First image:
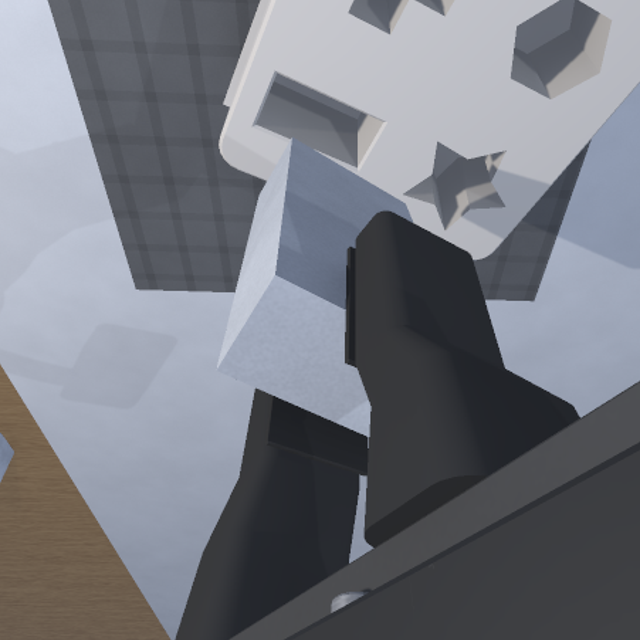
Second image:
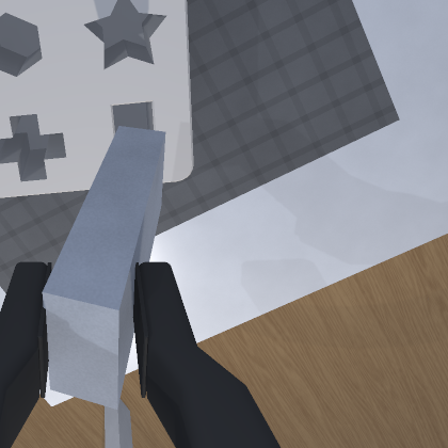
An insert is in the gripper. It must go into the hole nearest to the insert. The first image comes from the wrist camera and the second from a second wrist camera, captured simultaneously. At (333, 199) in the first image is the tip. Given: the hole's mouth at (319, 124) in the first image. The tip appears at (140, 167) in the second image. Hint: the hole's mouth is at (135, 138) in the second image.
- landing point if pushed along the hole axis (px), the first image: (336, 130)

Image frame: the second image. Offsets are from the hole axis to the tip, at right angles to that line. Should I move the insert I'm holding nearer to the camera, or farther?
I should move it farther.

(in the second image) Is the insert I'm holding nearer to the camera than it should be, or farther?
It's nearer than it should be.
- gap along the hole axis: 41.5 mm
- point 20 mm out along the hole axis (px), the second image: (138, 156)
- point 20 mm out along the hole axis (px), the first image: (316, 155)
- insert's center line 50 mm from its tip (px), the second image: (114, 249)
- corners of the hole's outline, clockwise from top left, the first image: (276, 74), (383, 123), (357, 169), (255, 125)

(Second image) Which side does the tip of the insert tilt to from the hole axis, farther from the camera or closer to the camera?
closer

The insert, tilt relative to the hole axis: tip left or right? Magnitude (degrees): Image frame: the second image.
right, 16.7°

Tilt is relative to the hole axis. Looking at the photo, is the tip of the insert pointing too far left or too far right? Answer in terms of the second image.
It's pointing too far right.

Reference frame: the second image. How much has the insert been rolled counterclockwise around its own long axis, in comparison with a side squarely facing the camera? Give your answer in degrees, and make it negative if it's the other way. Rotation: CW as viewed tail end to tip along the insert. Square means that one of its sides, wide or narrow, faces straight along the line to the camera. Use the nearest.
+12.8
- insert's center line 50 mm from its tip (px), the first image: (340, 273)
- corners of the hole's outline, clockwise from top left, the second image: (112, 106), (151, 102), (156, 169), (119, 172)

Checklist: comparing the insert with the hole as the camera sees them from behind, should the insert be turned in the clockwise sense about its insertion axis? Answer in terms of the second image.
No

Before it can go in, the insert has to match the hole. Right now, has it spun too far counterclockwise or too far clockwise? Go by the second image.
clockwise
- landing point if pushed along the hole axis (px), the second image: (132, 127)
